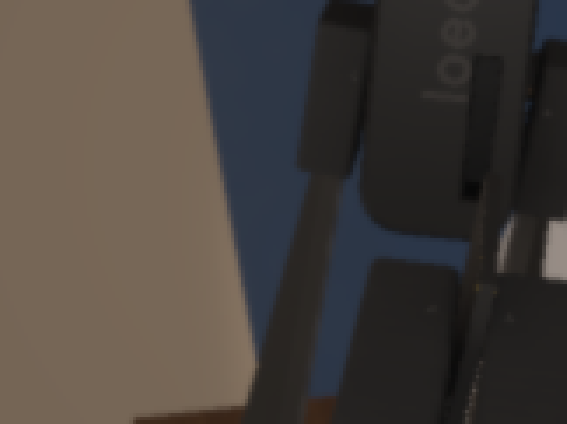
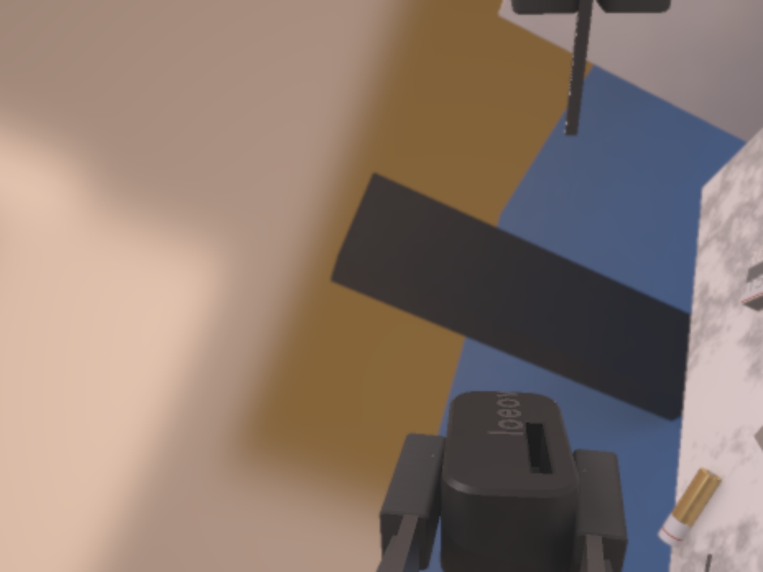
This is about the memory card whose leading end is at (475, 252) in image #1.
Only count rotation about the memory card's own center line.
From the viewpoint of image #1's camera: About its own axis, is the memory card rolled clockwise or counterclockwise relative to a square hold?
Clockwise
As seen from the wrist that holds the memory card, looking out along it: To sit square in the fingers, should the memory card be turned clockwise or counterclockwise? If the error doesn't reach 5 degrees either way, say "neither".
Counterclockwise
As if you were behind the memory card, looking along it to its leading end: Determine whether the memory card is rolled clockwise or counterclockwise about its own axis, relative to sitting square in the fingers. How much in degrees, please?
Clockwise, 6 degrees
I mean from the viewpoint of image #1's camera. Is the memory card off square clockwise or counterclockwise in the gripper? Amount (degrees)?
Clockwise, 6 degrees
